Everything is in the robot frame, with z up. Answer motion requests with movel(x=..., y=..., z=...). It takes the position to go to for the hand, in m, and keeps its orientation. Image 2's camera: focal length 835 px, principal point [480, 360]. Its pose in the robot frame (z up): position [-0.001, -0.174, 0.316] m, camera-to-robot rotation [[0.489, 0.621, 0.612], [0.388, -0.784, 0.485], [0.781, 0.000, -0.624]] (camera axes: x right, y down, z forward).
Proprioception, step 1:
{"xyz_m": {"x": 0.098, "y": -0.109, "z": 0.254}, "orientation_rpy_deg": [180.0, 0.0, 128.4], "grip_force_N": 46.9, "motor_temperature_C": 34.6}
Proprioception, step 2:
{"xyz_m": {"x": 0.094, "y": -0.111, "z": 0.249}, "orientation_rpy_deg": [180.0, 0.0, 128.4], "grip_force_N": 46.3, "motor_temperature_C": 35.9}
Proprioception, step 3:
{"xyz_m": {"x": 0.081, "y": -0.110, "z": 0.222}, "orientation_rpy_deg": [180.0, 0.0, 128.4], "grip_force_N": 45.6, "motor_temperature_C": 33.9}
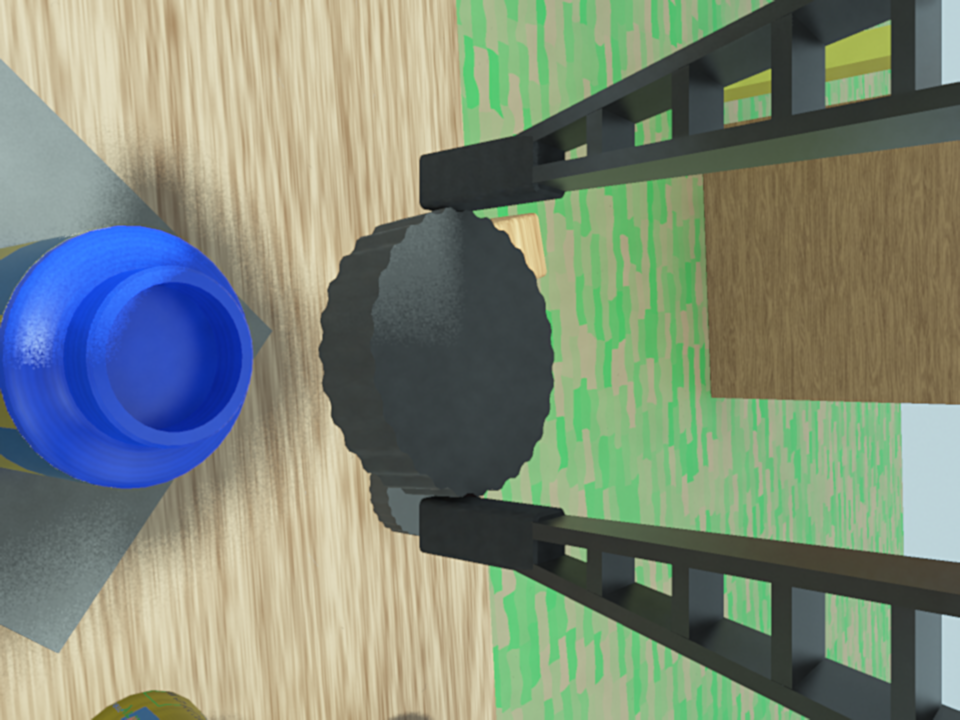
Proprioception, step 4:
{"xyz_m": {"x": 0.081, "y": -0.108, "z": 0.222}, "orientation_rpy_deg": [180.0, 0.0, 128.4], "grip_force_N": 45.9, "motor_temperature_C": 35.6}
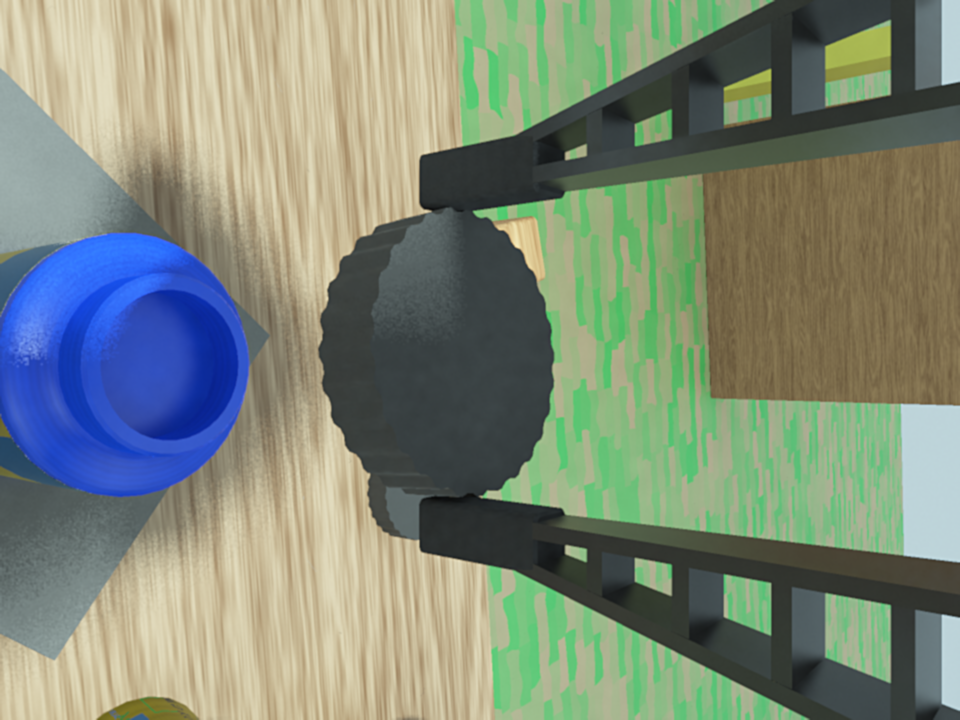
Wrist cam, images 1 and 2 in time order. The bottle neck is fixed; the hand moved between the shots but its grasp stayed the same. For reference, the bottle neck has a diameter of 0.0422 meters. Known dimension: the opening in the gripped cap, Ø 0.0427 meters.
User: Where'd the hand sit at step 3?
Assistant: {"x": 0.081, "y": -0.110, "z": 0.222}

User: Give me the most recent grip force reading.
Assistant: 45.9 N
